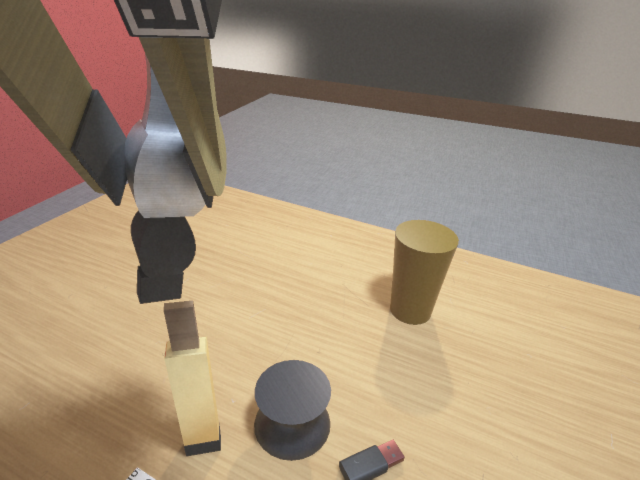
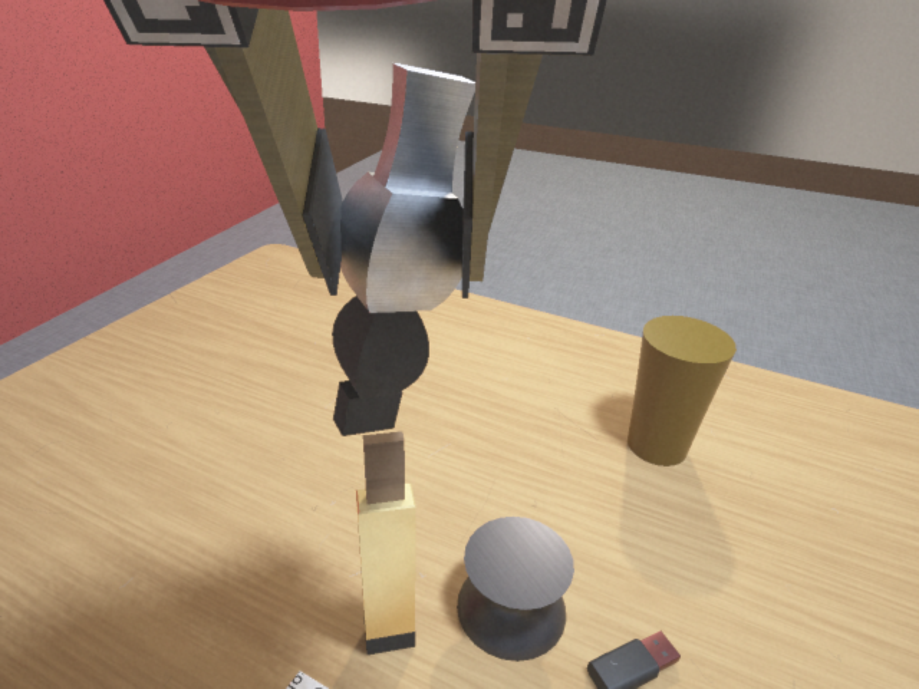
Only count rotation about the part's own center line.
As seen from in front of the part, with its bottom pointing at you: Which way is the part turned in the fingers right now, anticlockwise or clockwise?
clockwise
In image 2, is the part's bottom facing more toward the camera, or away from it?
away
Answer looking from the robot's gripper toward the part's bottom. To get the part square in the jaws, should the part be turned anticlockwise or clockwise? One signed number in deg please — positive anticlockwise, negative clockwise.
-30
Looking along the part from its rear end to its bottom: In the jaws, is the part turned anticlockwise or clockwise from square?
anticlockwise
